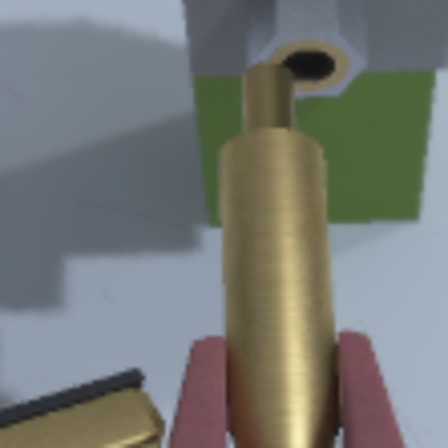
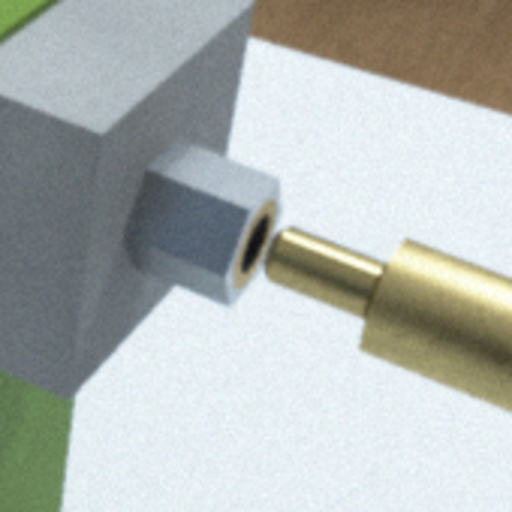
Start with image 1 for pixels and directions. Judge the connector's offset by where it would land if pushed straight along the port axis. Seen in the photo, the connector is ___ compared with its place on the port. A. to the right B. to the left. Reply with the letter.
B
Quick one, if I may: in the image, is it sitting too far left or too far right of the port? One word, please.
left
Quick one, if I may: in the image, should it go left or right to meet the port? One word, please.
right
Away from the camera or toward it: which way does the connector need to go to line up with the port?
away
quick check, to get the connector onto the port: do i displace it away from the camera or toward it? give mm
away from the camera, 3 mm
